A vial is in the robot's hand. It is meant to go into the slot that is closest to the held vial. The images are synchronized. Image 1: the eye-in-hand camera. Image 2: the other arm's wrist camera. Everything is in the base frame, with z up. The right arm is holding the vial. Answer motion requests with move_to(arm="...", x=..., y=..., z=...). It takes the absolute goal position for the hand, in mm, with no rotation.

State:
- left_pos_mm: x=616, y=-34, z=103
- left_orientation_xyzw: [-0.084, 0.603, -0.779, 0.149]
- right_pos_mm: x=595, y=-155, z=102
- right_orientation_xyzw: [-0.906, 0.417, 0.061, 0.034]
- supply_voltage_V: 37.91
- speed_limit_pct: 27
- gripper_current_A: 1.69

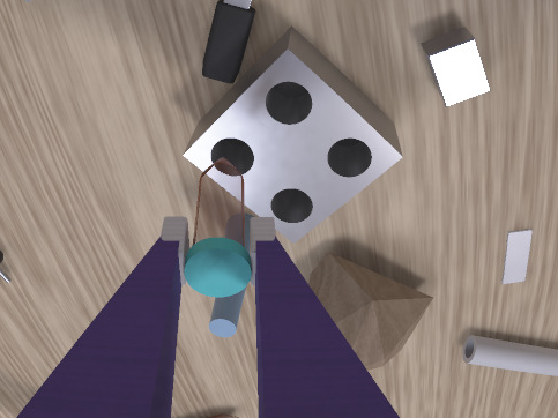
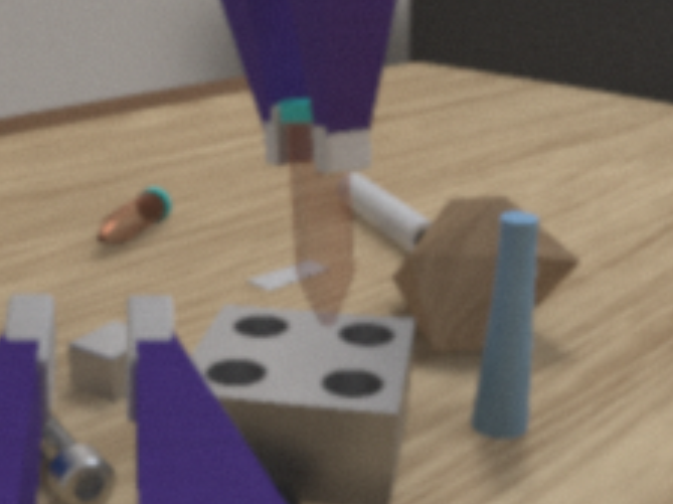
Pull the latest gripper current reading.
1.69 A
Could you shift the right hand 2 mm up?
move_to(arm="right", x=595, y=-155, z=104)
